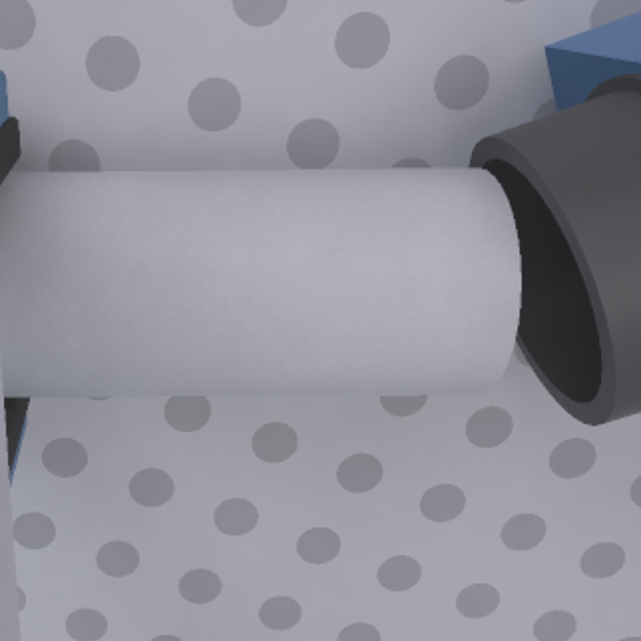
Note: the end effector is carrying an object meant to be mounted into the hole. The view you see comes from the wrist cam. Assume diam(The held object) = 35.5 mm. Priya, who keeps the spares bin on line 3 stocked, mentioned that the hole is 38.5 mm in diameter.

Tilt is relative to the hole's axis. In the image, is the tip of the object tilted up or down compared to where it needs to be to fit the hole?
down

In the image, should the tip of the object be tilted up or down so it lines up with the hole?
up

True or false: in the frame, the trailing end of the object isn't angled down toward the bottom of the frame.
True

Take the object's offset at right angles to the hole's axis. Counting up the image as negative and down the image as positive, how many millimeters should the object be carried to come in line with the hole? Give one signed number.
+3 mm

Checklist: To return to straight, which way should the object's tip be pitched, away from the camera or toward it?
The tip should be pitched 8.4° toward the camera.

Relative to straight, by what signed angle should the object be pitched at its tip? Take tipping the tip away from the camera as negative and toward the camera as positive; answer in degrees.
+8.4°

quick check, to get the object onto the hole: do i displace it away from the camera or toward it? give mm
toward the camera, 5 mm

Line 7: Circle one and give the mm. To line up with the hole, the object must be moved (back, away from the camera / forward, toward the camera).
Forward, toward the camera, 5 mm

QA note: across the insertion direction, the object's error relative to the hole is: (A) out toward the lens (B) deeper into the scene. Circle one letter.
B
